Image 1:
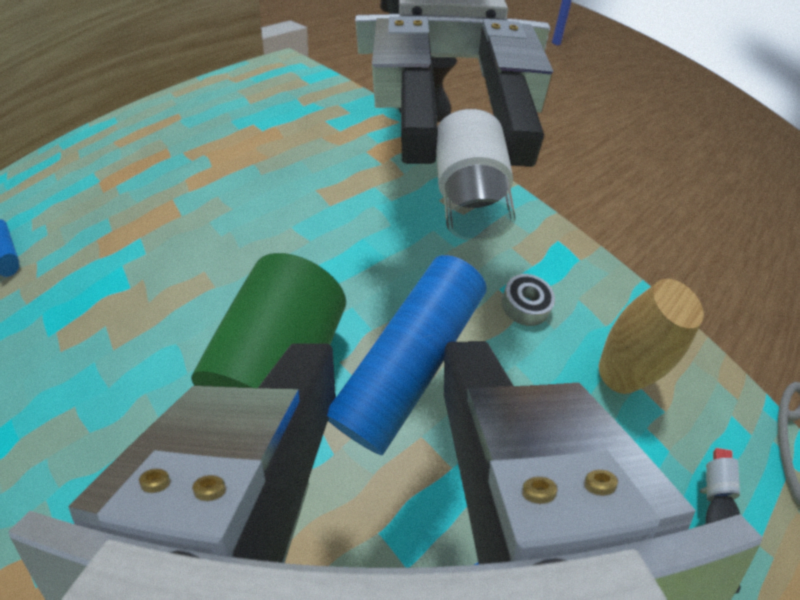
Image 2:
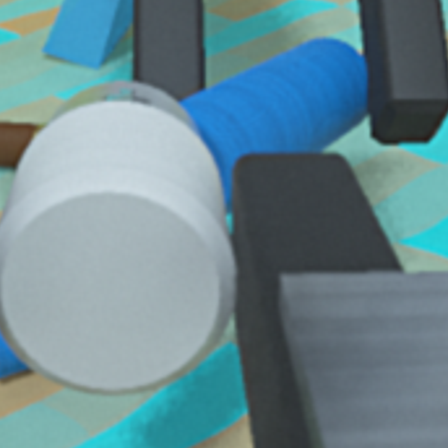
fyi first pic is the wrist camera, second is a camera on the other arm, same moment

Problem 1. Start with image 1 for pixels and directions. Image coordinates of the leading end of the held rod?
(459, 277)

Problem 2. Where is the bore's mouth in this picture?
(480, 221)

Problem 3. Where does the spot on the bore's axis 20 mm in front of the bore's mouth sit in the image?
(487, 277)

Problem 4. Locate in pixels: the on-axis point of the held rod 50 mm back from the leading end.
(364, 419)

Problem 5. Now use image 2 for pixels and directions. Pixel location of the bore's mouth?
(121, 161)

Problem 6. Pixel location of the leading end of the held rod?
(173, 175)

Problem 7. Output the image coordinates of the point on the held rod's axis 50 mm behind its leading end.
(317, 92)

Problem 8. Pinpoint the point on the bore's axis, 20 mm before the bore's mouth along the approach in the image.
(125, 118)

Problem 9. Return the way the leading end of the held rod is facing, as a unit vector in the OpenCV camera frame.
[-0.51, 0.19, -0.84]

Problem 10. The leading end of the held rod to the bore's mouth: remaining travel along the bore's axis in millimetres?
15.7 mm

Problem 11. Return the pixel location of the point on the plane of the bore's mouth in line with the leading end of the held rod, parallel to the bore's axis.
(175, 213)

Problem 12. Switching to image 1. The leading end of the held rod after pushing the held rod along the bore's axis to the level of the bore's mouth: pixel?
(455, 234)

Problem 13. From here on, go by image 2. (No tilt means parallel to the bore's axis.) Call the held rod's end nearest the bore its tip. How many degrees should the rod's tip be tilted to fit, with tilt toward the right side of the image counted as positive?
32°

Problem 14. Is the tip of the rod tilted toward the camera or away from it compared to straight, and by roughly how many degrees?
Away from the camera, 2°

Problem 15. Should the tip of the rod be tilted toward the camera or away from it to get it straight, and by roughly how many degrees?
Toward the camera, 2°

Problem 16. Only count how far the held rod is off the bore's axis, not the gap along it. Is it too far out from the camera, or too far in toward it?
Too far out from the camera, 7.1 mm.

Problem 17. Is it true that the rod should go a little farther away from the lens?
No
